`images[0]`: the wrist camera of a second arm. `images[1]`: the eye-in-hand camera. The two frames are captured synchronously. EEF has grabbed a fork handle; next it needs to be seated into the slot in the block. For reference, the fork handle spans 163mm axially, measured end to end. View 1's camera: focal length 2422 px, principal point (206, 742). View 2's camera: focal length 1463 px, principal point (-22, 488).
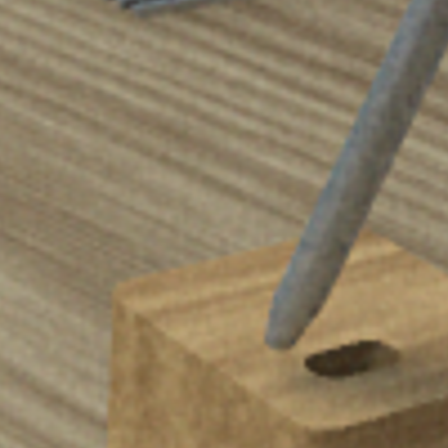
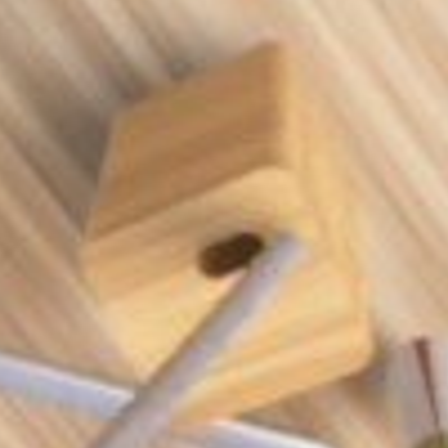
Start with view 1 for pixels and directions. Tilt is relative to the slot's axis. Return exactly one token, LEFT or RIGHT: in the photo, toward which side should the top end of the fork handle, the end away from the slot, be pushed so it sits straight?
LEFT

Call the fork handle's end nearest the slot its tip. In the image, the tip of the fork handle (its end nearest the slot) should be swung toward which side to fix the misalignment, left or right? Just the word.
right

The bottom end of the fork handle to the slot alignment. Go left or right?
right

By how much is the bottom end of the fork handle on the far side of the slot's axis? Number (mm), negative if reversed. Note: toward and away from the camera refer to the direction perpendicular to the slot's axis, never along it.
-5.2

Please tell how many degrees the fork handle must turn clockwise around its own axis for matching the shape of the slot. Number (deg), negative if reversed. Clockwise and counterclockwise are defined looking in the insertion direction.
36.0

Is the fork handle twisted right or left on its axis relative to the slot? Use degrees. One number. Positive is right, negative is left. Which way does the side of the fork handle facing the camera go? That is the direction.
36.0
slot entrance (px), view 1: (352, 359)
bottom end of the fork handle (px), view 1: (280, 340)
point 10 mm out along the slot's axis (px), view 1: (363, 260)
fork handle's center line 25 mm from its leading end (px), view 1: (397, 93)
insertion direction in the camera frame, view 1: [-0.06, 0.81, 0.58]
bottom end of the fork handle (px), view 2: (288, 247)
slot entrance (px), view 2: (230, 256)
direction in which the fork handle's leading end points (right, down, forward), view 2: [0.49, -0.50, 0.71]
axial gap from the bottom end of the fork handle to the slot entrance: 3.7 mm
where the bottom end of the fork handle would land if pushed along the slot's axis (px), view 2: (288, 235)
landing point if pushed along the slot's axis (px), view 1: (277, 377)

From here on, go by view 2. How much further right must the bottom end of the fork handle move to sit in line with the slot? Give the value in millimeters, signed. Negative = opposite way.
-7.9

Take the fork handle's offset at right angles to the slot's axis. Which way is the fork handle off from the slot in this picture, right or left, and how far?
Right, 7.9 mm
